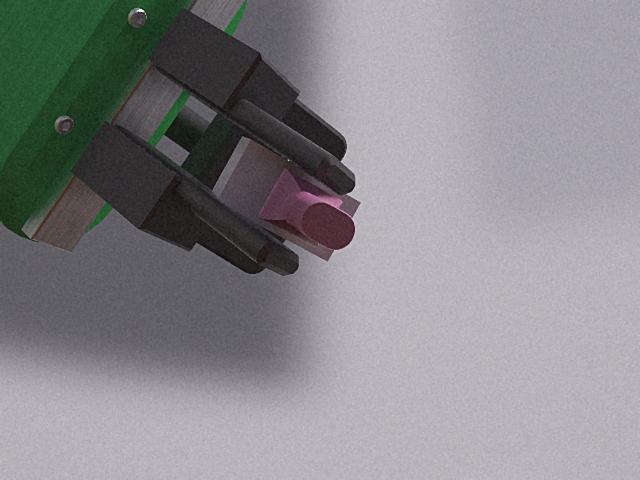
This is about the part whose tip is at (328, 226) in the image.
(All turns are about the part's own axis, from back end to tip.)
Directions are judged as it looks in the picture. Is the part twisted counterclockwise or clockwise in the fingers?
Counterclockwise
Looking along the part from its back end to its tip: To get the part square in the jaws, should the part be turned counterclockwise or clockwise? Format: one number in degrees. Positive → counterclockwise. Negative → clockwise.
5.5
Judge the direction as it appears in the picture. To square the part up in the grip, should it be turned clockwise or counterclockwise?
Clockwise
